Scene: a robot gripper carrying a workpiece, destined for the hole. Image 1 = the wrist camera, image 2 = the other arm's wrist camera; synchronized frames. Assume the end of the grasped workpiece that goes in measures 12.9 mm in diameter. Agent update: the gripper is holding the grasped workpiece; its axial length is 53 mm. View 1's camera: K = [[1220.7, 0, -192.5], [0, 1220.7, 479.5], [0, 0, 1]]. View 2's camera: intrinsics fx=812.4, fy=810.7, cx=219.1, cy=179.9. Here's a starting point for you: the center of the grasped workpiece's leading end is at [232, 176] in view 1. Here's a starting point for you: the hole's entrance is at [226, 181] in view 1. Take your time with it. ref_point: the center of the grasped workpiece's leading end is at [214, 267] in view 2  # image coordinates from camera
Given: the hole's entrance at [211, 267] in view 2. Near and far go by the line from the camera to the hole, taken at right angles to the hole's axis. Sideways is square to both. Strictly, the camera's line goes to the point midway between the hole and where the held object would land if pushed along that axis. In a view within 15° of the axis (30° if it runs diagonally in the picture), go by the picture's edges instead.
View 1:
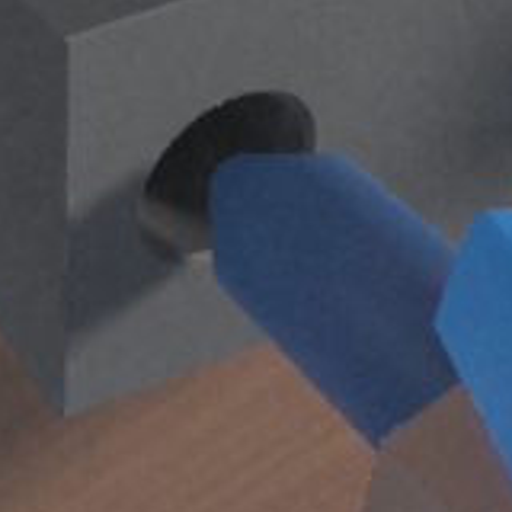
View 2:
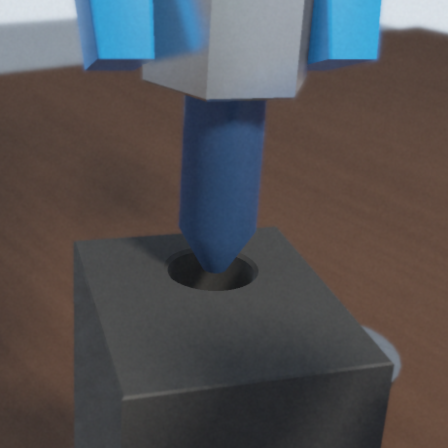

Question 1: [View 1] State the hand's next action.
It's lined up and straight, so push it straight in.
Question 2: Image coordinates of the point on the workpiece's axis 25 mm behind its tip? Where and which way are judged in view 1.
[439, 371]
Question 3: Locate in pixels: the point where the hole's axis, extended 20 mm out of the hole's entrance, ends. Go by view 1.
[384, 331]
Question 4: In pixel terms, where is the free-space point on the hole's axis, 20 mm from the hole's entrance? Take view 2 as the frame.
[218, 156]
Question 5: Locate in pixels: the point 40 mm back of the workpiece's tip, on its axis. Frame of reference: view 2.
[230, 31]
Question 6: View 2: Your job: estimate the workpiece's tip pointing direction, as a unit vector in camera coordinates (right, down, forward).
[-0.06, 0.93, 0.36]
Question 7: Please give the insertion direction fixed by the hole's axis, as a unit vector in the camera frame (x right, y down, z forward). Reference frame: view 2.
[-0.06, 0.93, 0.36]
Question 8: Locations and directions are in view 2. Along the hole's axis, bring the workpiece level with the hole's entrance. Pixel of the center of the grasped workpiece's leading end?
[214, 268]
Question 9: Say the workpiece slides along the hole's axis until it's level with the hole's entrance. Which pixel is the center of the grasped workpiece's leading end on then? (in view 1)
[231, 175]
